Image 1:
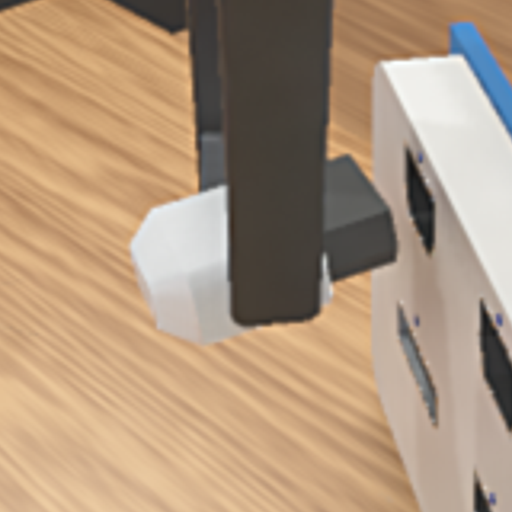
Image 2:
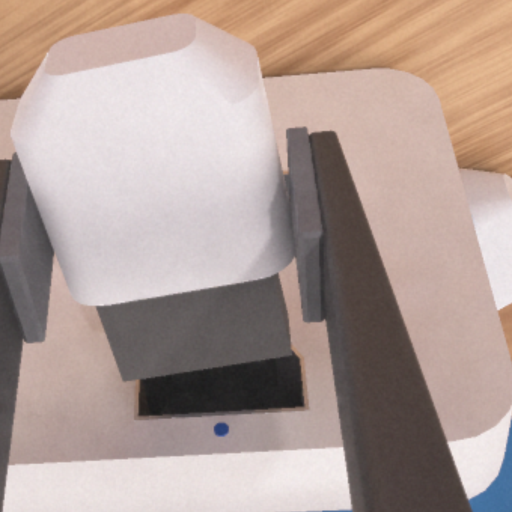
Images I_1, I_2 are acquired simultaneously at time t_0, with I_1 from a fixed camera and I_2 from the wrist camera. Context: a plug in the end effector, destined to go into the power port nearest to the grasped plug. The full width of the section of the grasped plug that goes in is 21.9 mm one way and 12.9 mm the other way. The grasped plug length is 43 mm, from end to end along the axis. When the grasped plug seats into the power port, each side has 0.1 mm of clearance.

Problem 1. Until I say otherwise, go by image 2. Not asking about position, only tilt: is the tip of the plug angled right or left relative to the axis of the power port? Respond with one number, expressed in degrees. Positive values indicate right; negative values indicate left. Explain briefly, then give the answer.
Tip at (206, 335)
30 mm back along its center line: (150, 146)
If it were straight, that would be at (182, 169)
The difference has a component of 29.1 px left
At about 8.76 px/mm, that's 29.1 / 8.76 = 3.3 mm
Its rear end leans asin(3.3 / 30) = 6° that way, so its tip points right
Final answer: 6

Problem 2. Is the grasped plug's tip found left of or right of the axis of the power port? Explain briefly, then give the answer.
Tip at (206, 335), power port at (219, 371)
Gap along the axis ≈ 8.1 mm
Pushed straight in, it lands at (212, 372)
Its miss has a component of 7.4 px left
Scale that way ≈ 7.32 px/mm
Offset = 7.4 / 7.32 = 1.0 mm
Final answer: Left

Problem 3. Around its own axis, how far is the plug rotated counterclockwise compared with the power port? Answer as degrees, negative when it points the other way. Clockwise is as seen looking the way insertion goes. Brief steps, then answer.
Across its tip, its midline runs from (126, 348) to (289, 322)
Matched to the power port, that would run from (126, 348) to (289, 323)
So it's rolled about 1° counterclockwise
Final answer: 1

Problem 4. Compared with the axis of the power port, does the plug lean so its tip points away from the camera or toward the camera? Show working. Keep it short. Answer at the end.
If it were straight, the plug would be seen about 38° from end-on
It's seen about 49° from end-on
Its rear end leans 49 - 38 = 11° away from the camera, so its tip points toward the camera
Final answer: Toward
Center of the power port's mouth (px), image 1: (419, 203)
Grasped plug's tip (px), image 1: (376, 210)
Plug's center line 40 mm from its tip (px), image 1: (163, 281)
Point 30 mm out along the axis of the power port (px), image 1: (253, 219)
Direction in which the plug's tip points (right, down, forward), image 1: [0.95, -0.29, 0.16]
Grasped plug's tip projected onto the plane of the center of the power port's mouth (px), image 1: (421, 206)
